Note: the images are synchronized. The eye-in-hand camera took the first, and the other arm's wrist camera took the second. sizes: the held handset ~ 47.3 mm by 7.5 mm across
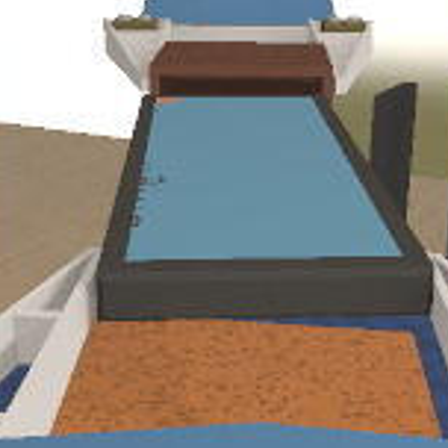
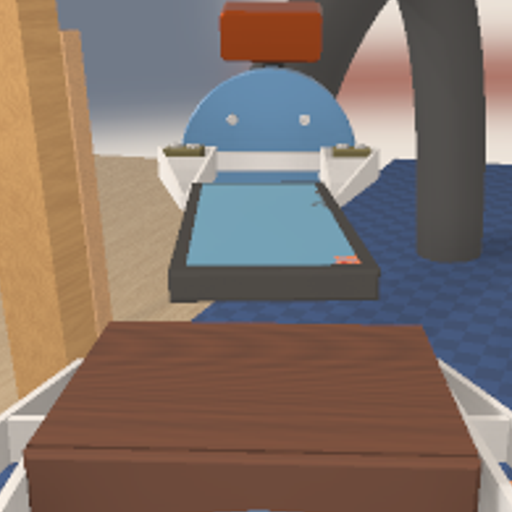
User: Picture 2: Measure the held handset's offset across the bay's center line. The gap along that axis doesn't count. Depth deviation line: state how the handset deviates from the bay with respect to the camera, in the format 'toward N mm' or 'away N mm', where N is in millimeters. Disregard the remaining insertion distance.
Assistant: toward 4 mm

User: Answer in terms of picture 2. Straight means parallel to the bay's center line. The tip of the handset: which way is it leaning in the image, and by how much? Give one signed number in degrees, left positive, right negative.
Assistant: -4°

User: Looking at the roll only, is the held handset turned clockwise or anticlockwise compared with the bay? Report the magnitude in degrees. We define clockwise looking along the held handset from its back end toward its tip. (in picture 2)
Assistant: 0°
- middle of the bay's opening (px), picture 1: (240, 92)
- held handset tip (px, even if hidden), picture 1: (233, 106)
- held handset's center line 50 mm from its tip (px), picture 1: (243, 160)
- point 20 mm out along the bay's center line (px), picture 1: (238, 107)
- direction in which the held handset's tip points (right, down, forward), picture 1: [-0.07, -0.27, 0.96]
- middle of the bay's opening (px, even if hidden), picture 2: (264, 364)
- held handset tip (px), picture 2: (274, 287)
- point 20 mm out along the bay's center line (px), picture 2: (268, 326)
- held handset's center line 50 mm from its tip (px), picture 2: (265, 234)
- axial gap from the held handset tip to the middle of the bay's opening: 35 mm
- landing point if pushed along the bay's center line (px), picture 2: (269, 344)
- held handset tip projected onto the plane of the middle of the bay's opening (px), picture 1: (237, 80)

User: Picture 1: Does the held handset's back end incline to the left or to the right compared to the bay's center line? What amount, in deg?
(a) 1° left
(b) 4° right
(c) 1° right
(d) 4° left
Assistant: b

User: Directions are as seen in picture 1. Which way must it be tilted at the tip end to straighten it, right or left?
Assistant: right
